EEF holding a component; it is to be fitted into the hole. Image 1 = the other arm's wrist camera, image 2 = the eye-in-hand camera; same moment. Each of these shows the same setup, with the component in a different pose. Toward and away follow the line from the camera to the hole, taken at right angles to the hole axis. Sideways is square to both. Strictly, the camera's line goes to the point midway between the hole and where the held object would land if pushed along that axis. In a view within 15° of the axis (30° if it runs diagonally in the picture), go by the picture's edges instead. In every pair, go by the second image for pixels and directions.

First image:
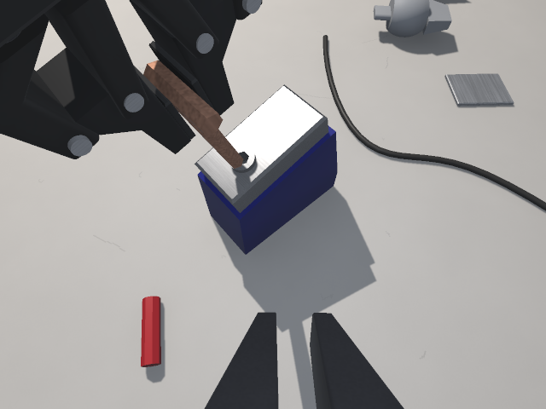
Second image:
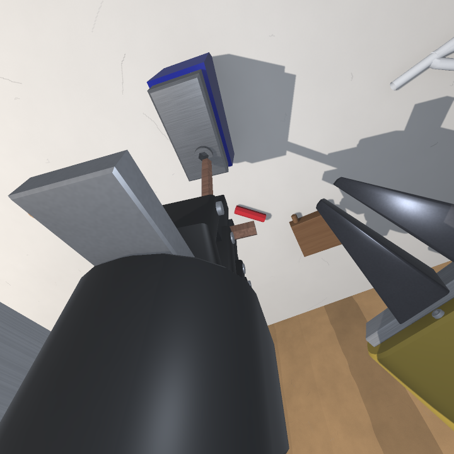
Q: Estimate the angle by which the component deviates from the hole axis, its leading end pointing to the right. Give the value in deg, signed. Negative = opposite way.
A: -5

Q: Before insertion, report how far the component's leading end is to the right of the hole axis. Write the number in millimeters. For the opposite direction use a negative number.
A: +2.5
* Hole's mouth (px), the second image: (203,156)
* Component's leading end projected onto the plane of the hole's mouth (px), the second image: (206,160)

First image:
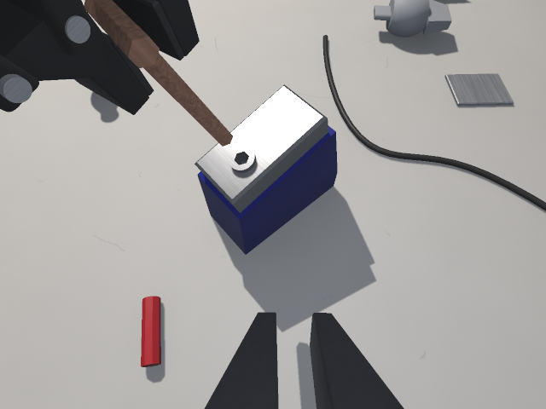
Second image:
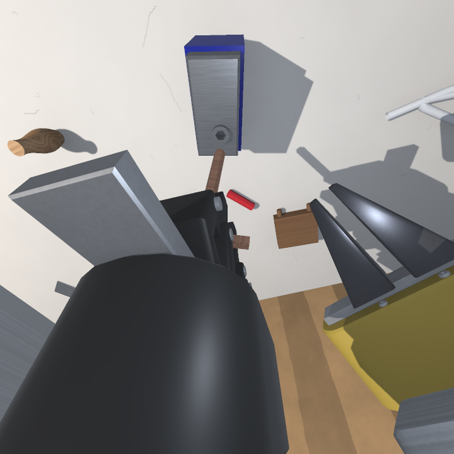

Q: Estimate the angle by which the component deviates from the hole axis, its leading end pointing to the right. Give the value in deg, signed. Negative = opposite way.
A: +4

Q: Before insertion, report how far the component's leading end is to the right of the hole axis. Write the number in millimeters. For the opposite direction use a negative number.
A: +1.0
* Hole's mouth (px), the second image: (220,135)
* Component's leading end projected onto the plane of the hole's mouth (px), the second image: (221,138)

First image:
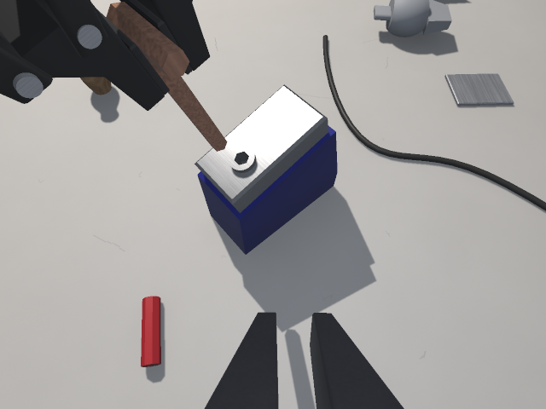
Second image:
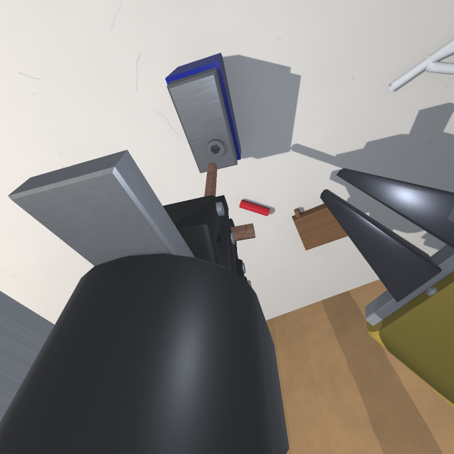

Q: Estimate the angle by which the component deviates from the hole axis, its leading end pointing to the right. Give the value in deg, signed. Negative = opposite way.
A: -1

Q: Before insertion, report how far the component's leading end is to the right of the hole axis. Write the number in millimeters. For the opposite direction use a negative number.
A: -0.8
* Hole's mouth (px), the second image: (215,149)
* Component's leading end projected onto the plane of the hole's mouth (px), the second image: (213,156)

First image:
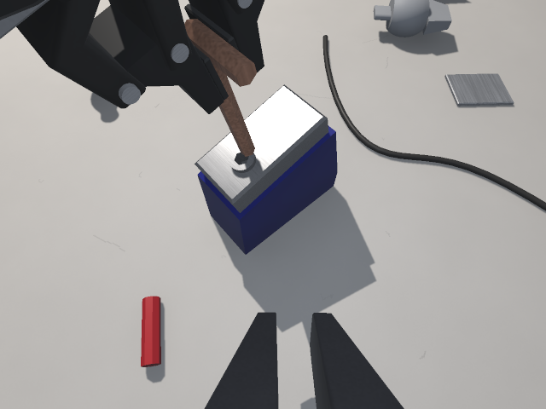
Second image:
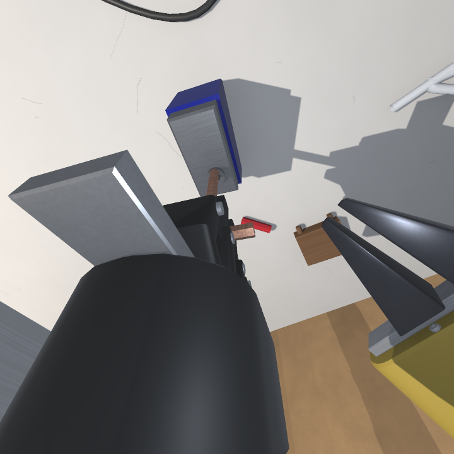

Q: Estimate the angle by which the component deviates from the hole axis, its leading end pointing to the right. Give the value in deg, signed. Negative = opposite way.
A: +1

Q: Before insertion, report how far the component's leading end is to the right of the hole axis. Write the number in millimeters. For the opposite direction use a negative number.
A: -1.5
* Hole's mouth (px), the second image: (216,177)
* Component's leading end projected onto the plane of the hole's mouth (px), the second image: (214,171)

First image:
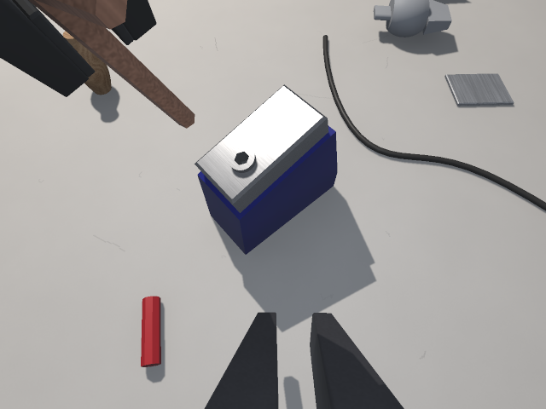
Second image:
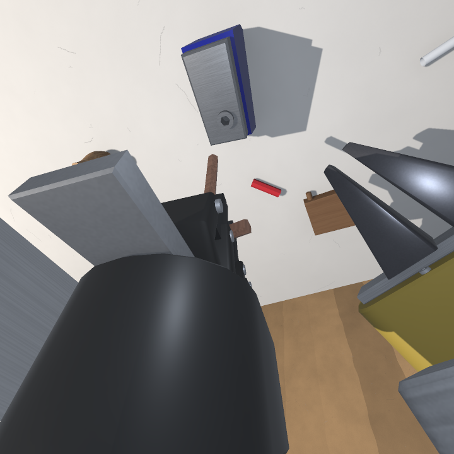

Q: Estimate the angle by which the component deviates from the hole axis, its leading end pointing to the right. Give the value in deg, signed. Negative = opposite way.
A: -9
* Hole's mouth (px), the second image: (225,120)
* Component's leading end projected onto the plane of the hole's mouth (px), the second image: (221,134)
